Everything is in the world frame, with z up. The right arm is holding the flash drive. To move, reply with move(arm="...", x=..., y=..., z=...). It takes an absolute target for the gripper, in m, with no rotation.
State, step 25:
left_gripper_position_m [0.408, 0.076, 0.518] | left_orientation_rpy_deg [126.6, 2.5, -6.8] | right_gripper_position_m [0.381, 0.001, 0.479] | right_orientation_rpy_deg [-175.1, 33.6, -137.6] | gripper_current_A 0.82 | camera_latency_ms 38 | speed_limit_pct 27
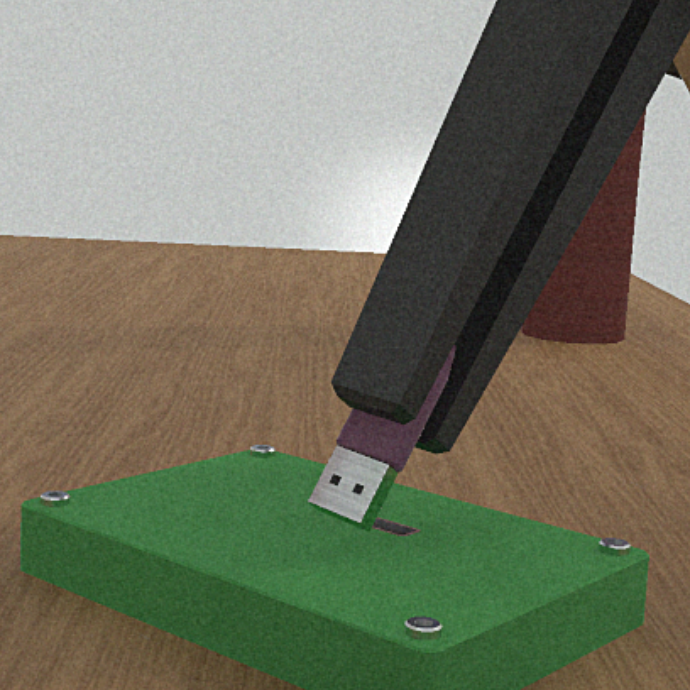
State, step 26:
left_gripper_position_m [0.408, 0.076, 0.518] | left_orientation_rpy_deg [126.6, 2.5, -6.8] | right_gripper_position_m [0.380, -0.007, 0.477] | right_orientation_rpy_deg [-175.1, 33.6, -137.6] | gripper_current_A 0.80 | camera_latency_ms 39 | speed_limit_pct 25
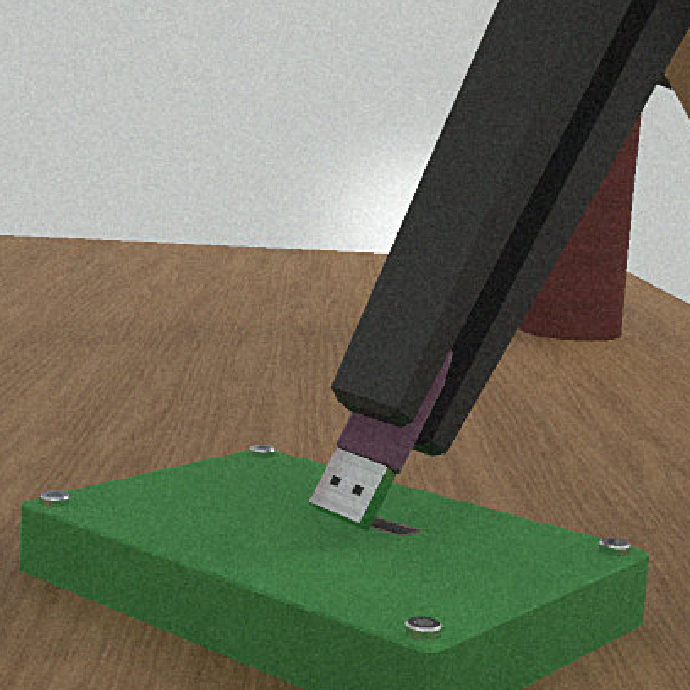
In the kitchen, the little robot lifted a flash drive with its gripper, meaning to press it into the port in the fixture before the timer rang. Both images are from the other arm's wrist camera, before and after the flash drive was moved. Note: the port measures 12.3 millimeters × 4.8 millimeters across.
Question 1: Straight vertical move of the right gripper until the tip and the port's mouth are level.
move(arm="right", x=0.380, y=-0.007, z=0.473)
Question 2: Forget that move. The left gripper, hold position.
move(arm="left", x=0.408, y=0.076, z=0.518)
